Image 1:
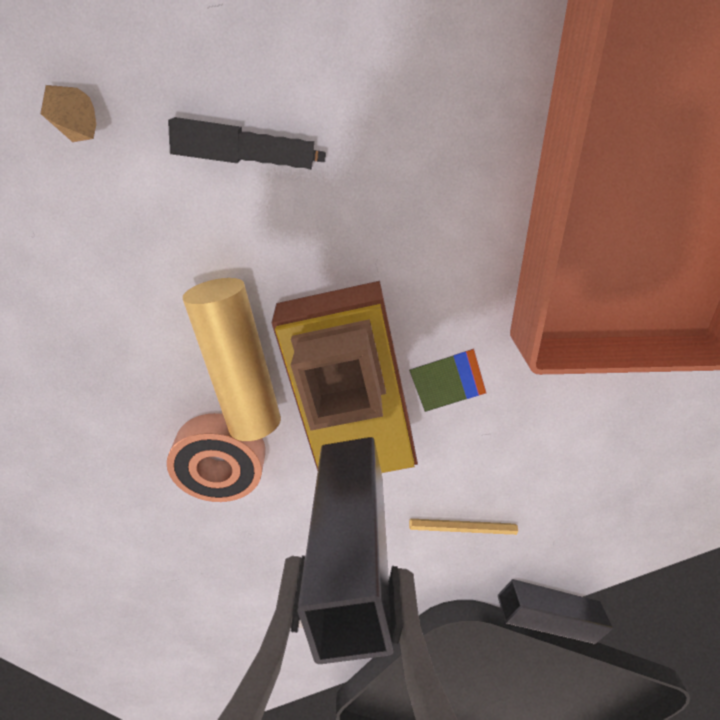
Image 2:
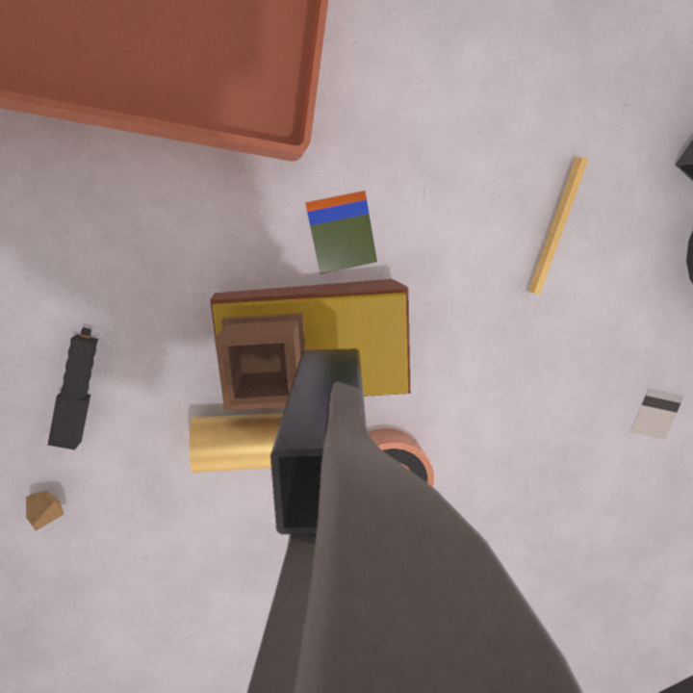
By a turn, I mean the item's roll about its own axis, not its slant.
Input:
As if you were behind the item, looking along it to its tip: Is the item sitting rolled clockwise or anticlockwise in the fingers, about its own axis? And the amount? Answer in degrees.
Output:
19° anticlockwise

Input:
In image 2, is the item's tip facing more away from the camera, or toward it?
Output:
away

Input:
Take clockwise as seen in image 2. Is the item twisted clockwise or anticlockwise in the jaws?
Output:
anticlockwise

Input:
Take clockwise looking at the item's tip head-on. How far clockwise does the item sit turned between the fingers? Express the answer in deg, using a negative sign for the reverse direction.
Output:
+19
